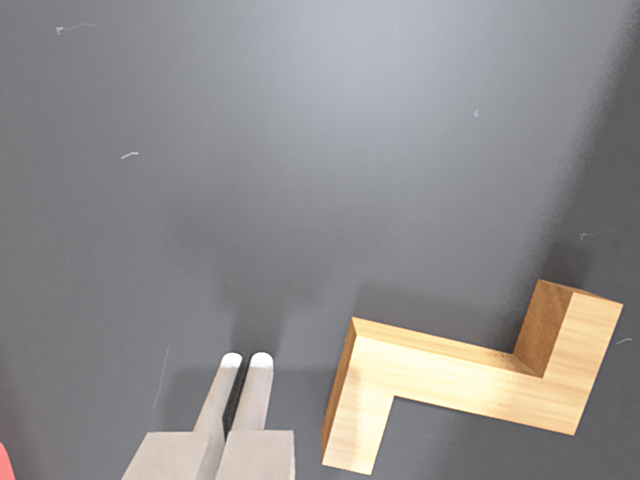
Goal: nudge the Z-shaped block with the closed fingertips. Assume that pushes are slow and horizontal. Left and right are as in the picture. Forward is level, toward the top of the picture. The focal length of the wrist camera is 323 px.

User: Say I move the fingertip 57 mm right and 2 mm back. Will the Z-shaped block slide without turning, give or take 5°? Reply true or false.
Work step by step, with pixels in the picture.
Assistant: The push goes from [248, 365] to [385, 368].
In the picture, it goes mostly right.
The center of mass is at [457, 373]. Projected to the push's height, it's at [454, 369].
The push's line passes through the center of mass.
Pushing right, through the center of mass, slides it with almost no turn.
Answer: true

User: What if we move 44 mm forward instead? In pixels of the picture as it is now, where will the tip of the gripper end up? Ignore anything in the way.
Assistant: [245, 261]

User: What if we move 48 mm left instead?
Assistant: [131, 366]

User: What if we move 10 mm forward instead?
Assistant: [247, 341]

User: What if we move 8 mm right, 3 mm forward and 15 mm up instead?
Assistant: [261, 378]

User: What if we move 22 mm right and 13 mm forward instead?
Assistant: [301, 334]
